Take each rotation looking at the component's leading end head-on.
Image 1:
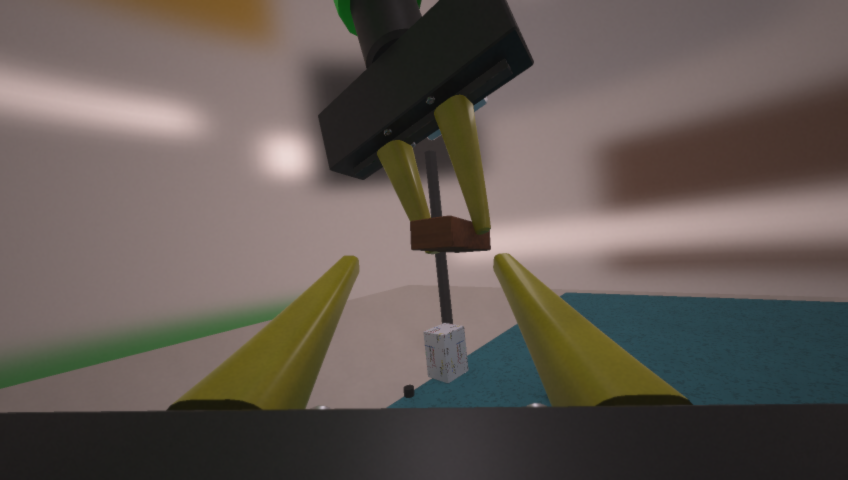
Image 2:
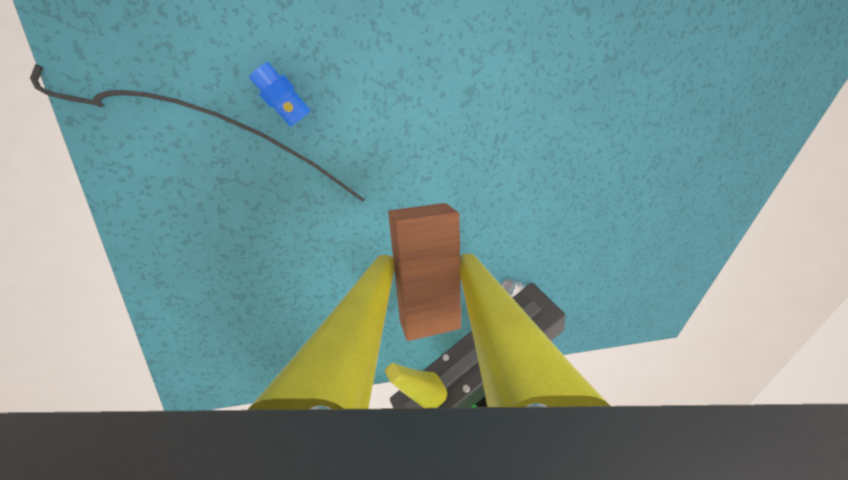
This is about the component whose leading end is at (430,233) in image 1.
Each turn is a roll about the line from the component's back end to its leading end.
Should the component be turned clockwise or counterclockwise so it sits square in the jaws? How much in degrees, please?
counterclockwise, 16 degrees

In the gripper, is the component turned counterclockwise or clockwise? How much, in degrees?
clockwise, 16 degrees
